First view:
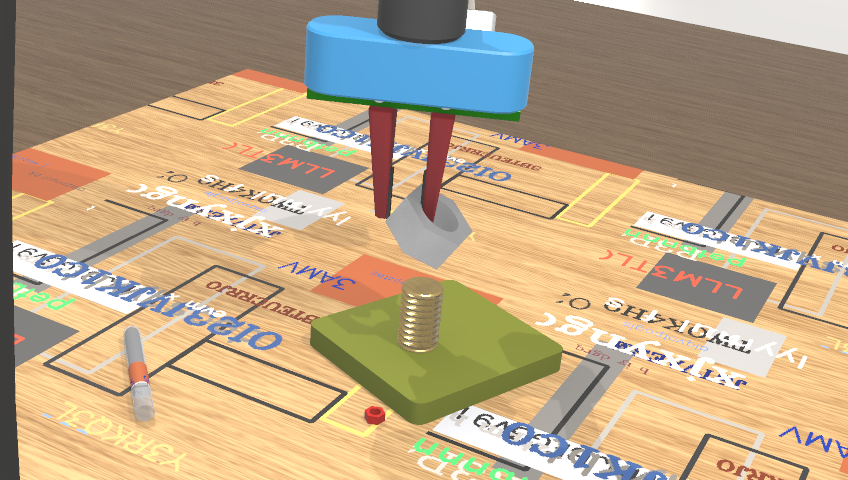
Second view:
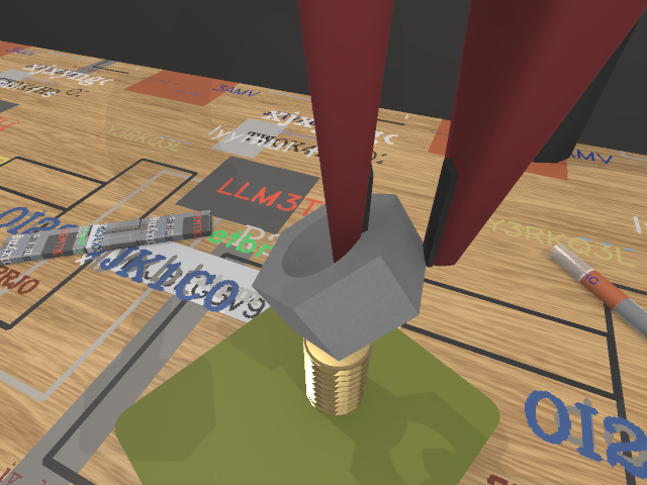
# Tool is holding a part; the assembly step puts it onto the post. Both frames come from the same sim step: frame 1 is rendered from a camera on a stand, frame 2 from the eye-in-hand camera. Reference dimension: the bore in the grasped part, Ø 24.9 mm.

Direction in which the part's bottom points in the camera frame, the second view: [0.52, 0.71, 0.47]
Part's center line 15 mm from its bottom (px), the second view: (332, 255)
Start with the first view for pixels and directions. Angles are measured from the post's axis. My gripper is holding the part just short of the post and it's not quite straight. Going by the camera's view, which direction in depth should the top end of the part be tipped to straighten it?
Away from the camera
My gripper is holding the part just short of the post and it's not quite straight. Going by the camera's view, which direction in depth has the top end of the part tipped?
Toward the camera
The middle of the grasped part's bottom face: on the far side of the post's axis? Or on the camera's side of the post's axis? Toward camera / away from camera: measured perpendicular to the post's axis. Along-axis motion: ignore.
Far side
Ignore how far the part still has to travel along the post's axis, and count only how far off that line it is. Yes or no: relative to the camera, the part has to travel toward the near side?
Yes
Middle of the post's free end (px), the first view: (423, 285)
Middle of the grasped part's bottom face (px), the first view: (418, 238)
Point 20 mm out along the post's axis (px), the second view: (339, 299)
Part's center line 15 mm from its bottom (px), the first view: (434, 220)
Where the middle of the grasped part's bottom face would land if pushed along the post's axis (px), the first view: (414, 282)
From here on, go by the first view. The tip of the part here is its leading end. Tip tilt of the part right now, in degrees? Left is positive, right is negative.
+31°
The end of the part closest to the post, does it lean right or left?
It leans left.
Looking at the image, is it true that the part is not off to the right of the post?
Yes
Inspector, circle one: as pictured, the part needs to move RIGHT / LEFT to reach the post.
Right
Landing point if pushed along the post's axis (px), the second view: (354, 344)
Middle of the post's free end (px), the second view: (338, 336)
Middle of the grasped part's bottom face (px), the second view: (359, 292)
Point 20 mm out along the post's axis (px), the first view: (426, 253)
